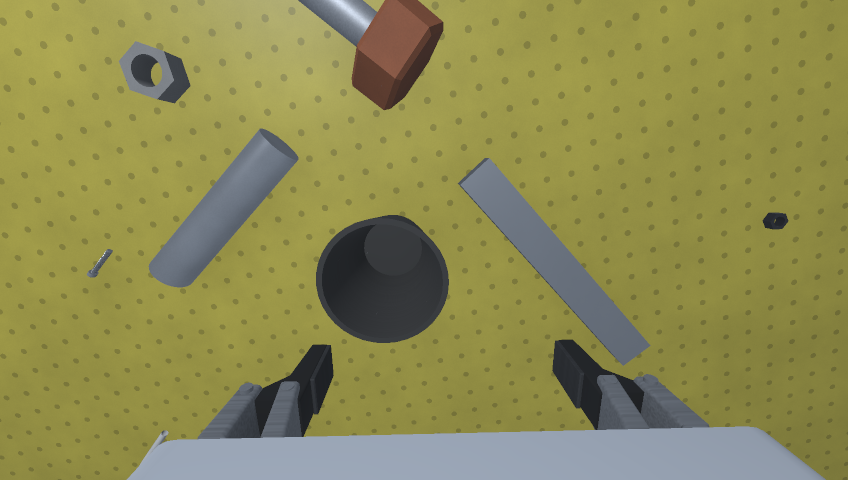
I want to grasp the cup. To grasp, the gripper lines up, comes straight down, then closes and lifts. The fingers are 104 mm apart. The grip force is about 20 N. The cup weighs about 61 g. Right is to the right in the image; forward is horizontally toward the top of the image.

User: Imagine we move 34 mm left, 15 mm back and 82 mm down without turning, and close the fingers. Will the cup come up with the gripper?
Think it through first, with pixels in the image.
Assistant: Open fingertips: (315, 311) and (459, 309)
Their height above the table: 46 mm
Way in: clear.
The fingers overlap it by 38 mm from their tips.
They meet a corner or a slope.
That's too steep for friction to hold.
Answer: No
